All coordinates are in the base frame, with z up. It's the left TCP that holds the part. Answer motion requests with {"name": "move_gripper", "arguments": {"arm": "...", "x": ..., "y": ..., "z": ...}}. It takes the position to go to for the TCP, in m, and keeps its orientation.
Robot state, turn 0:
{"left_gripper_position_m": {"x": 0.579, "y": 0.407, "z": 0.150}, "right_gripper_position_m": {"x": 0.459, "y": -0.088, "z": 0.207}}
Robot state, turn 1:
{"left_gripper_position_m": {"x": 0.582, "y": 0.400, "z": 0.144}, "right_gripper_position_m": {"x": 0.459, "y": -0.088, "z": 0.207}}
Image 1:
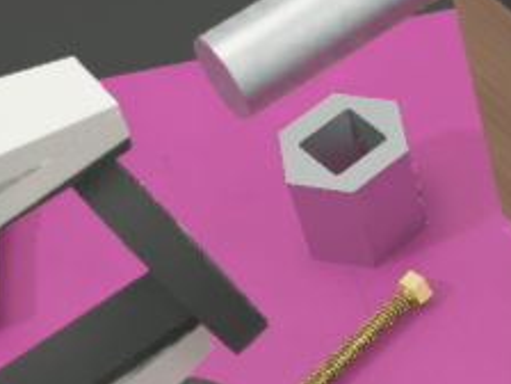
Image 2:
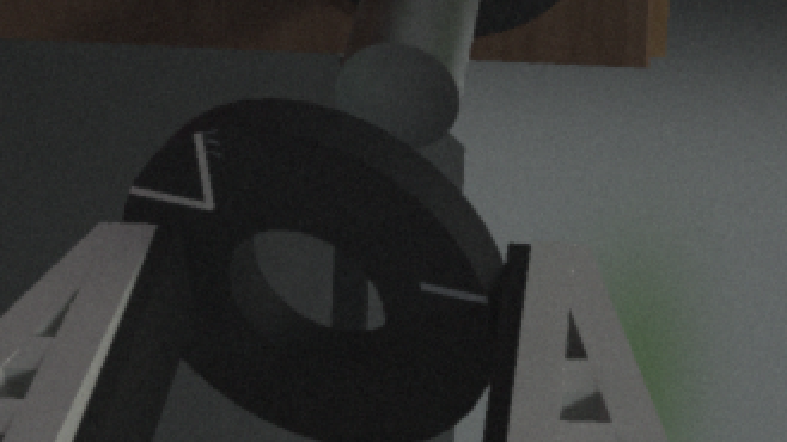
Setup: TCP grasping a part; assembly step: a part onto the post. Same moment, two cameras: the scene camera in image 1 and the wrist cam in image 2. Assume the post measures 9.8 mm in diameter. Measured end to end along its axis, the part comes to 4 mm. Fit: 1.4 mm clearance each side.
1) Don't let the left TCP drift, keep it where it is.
{"name": "move_gripper", "arguments": {"arm": "left", "x": 0.582, "y": 0.400, "z": 0.144}}
